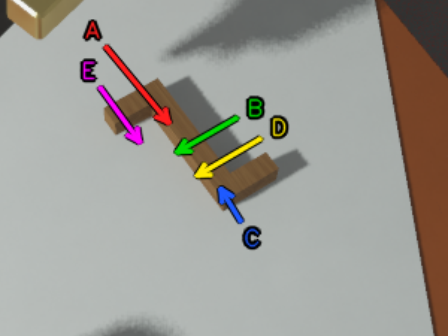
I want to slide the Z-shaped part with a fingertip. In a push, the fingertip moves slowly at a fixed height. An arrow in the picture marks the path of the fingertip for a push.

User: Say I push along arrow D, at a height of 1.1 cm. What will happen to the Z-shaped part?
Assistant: It slides, and turns clockwise by about 20° (seen from above).
